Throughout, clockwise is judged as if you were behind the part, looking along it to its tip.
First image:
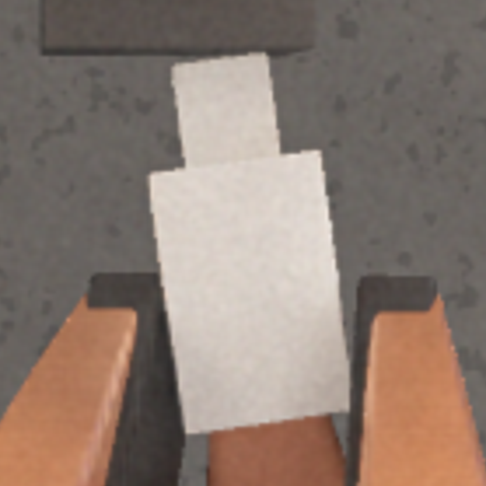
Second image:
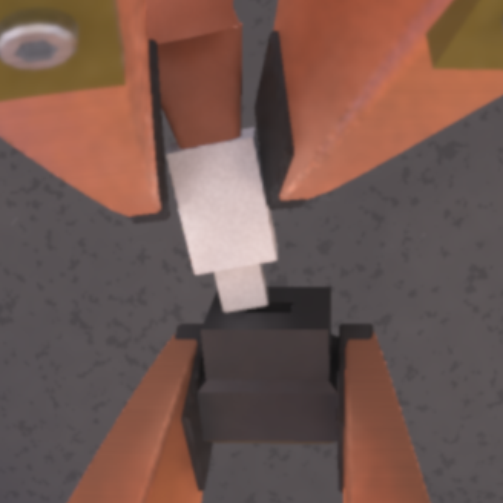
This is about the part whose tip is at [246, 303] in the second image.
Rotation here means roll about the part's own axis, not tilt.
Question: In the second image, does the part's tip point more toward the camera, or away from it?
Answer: away
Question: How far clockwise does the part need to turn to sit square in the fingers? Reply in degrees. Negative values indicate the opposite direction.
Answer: -9
